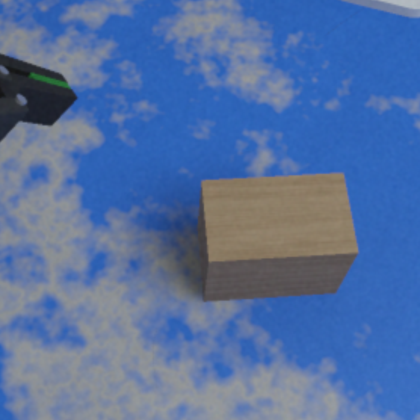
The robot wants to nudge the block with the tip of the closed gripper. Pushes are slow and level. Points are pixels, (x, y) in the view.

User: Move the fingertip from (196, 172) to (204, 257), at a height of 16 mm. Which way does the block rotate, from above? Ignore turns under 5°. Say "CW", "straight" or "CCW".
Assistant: CCW
